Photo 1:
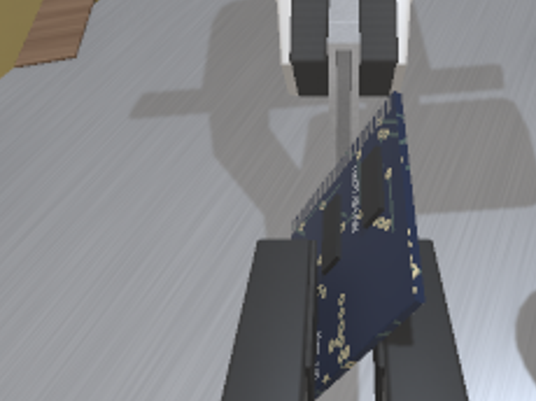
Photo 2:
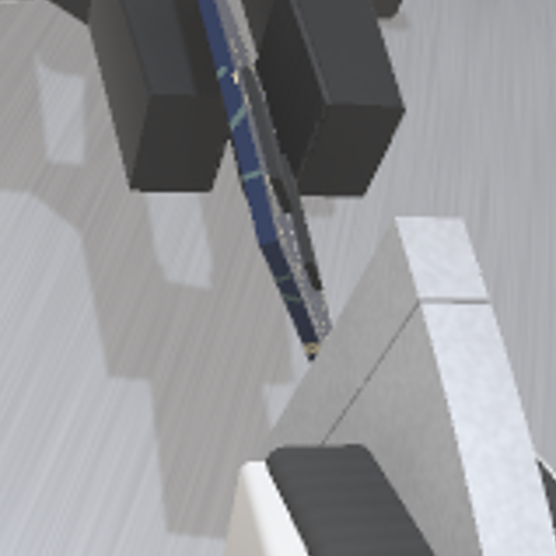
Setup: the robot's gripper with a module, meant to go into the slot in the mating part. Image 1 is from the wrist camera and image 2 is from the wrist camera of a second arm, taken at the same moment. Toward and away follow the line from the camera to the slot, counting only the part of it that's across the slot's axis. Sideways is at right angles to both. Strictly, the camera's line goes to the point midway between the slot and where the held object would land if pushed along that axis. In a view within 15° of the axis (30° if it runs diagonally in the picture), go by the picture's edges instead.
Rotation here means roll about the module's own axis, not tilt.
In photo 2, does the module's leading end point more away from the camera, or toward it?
Toward
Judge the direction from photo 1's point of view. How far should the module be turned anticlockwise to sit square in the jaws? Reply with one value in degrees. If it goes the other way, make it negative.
29
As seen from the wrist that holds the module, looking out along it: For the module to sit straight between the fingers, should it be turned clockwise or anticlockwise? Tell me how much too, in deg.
29° anticlockwise
